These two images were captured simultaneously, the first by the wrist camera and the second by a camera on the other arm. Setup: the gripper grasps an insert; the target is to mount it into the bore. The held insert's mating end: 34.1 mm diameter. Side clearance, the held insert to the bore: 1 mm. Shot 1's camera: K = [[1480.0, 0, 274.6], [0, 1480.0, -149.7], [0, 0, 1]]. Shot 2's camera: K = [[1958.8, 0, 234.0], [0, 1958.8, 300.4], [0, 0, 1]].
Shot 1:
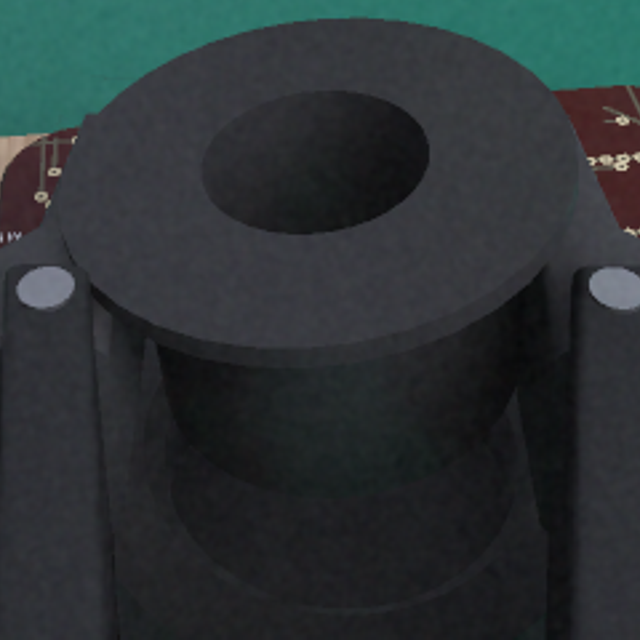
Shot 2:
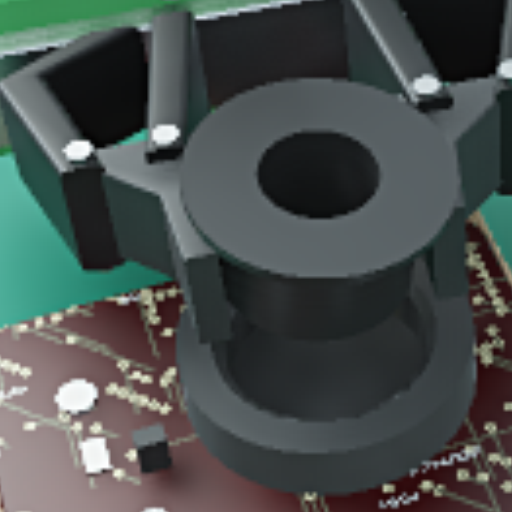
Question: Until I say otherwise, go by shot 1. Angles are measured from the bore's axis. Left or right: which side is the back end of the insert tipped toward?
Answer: Left
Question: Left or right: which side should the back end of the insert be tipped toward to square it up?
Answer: Right
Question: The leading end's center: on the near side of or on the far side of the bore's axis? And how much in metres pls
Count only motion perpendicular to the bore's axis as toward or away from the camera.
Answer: 0.003 m to the near side
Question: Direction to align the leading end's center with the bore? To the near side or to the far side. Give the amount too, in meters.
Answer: 0.003 m to the far side
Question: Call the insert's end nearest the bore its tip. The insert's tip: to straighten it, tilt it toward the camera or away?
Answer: Away, by 2°.
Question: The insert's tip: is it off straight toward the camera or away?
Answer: Toward, by 2°.
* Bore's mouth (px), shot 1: (340,432)
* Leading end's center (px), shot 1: (340,350)
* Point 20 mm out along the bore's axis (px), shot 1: (342,286)
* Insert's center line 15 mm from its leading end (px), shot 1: (324,226)
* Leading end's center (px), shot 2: (314,265)
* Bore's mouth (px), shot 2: (323,333)
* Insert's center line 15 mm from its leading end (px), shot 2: (317,206)
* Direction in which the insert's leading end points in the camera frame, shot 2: [0.00, 0.65, 0.76]
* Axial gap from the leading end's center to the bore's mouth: 0.015 m
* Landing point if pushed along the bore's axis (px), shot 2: (321,321)
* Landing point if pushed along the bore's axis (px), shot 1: (339,456)
